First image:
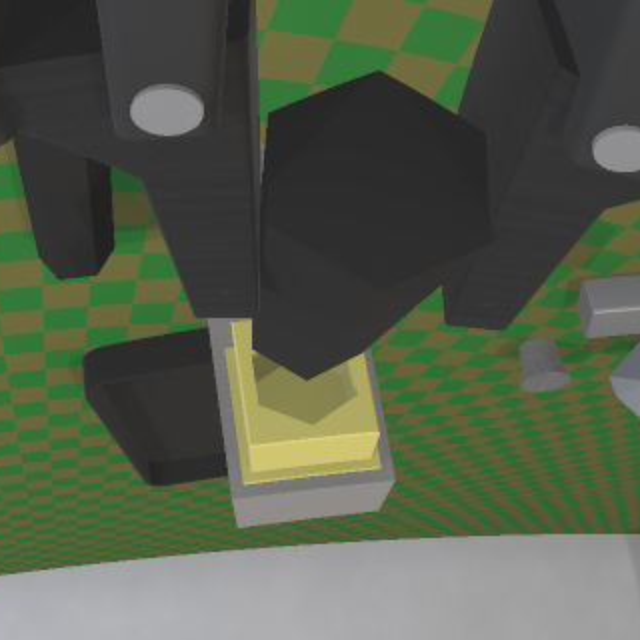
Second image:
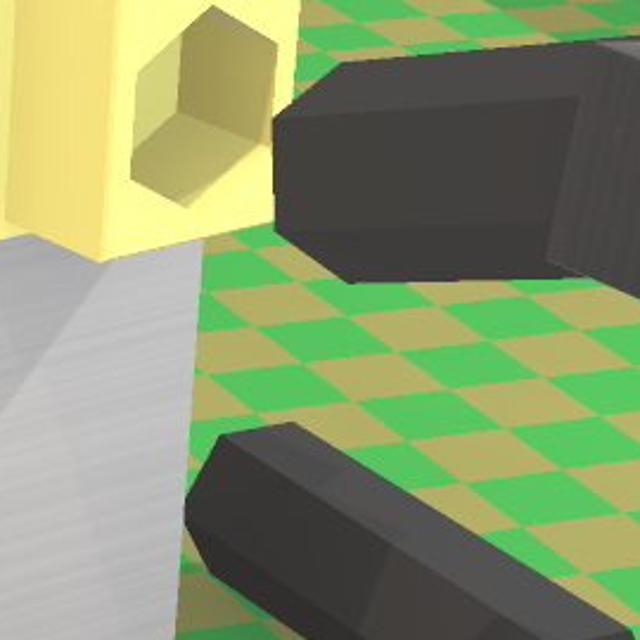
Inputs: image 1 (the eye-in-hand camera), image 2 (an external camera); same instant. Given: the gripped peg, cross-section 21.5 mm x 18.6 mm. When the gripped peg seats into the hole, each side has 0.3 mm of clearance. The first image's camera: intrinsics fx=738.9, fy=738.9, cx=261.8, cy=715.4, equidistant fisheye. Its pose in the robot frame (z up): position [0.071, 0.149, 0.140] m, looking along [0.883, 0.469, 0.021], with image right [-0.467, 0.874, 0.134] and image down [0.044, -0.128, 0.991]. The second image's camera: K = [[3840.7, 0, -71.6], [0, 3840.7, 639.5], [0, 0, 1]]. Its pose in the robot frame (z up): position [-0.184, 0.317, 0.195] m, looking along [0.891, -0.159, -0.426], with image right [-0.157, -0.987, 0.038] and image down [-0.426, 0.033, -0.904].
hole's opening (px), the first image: (304, 373)
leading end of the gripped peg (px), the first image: (307, 320)
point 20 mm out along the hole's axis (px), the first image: (308, 325)
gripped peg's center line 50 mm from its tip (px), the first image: (351, 231)
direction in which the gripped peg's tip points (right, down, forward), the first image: [-0.03, -0.33, 0.94]
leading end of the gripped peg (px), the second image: (344, 173)
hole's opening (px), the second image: (204, 110)
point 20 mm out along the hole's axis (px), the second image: (341, 164)
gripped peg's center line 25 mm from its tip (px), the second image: (528, 162)
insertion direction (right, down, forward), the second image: [-0.62, -0.36, 0.70]
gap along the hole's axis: 20.4 mm
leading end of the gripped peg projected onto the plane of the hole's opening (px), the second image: (204, 118)
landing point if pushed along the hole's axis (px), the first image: (303, 370)
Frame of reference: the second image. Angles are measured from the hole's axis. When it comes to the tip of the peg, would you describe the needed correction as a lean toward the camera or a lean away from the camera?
Toward
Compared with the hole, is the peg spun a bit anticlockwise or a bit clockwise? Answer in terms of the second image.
clockwise
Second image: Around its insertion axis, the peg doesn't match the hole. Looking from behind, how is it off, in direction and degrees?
Clockwise by 8°
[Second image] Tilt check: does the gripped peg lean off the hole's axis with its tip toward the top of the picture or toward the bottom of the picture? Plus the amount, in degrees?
down, 16 deg
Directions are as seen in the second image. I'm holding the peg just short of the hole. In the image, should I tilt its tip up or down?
Up
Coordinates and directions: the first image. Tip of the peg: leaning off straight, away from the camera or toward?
Away
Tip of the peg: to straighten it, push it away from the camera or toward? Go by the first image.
Toward
